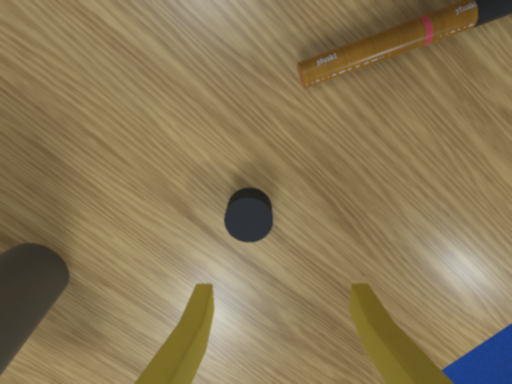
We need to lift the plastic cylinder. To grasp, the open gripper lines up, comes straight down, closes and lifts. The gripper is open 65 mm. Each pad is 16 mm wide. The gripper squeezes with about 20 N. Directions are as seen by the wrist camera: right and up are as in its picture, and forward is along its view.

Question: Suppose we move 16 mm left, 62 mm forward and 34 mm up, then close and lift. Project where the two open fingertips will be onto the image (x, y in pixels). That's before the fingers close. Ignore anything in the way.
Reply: (203, 216) and (298, 215)

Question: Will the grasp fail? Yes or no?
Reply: No
